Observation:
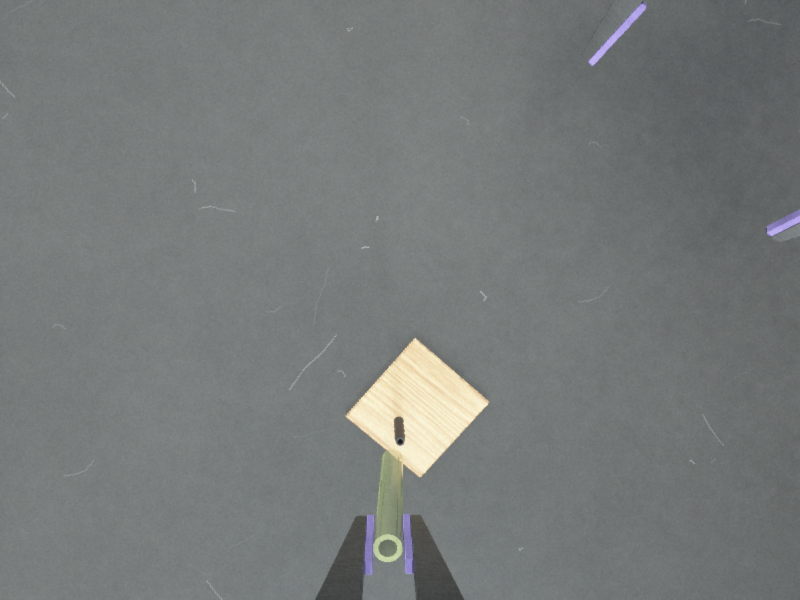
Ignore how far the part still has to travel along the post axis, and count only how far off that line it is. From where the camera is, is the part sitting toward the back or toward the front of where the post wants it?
back

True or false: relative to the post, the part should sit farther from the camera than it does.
False

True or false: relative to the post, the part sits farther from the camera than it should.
True

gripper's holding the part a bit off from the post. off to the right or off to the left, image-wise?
to the left

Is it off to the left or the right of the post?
left

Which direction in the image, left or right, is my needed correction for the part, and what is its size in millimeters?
Right, 4 mm

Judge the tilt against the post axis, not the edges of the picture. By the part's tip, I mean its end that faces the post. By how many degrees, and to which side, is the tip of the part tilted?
2° to the right

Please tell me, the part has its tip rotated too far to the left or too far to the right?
Too far to the right.

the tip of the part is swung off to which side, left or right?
right
